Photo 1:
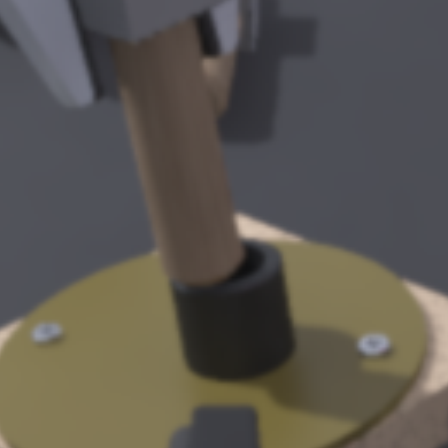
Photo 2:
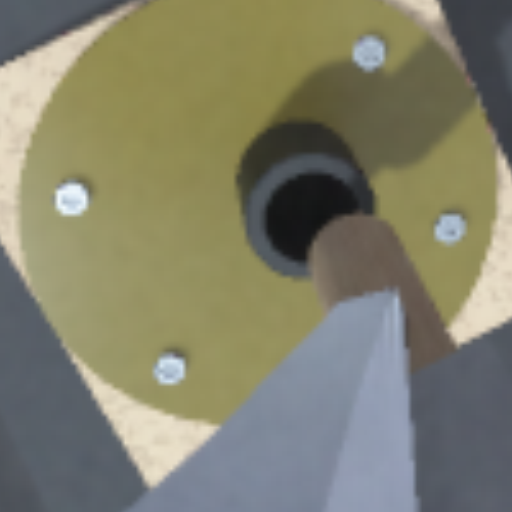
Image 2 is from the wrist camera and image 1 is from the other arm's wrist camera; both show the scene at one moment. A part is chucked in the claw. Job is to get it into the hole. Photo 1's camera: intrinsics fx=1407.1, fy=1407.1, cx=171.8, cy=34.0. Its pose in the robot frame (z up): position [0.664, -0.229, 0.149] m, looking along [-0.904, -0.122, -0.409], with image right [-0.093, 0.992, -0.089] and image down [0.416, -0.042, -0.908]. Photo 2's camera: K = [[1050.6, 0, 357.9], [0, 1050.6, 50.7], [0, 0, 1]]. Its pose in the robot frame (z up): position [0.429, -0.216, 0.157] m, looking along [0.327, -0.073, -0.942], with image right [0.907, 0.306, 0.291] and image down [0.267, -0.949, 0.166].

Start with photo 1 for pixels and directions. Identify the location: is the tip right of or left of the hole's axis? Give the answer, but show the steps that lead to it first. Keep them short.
Tip at (205, 271), hole at (224, 263)
Gap along the axis ≈ 2.3 mm
Pushed straight in, it lands at (207, 284)
Its miss has a component of 20.5 px left
Scale that way ≈ 6.37 px/mm
Offset = 20.5 / 6.37 = 3.2 mm
=> left
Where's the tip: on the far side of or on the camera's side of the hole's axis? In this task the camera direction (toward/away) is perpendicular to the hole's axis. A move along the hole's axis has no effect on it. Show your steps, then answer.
Photo 1: tip at (205, 271), hole at (224, 263)
Photo 2: tip at (352, 250), hole at (312, 218)
Let g be the gap along the axis, d the offset away from photo 1's camera, and s the offset to the right in photo 1
s ≈ -3.2 mm
In photo 1 it looks -0.7 mm out along the axis: 0.89 g + 0.46 d = -0.7
In photo 2 it looks 3.7 mm across the axis (right is positive): -0.88 d + 0.48 s = 3.7
Solving: g = 2.3 mm, d = -6.0 mm
=> camera's side
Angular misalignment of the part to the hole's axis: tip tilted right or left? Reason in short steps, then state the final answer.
Tip at (205, 271)
30 mm back along its center line: (165, 95)
If it were straight, that would be at (173, 92)
The difference has a component of 7.7 px left
At about 6.77 px/mm, that's 7.7 / 6.77 = 1.1 mm
Its tail end leans asin(1.1 / 30) = 2° that way, so its tip points right
=> right
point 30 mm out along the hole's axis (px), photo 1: (194, 89)
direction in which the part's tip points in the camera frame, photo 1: [0.20, 0.92, 0.33]
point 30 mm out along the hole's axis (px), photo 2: (349, 321)
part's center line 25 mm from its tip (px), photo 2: (394, 347)
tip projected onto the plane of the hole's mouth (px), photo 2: (349, 244)
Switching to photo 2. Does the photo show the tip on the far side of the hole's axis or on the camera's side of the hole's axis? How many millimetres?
5.7 mm to the far side
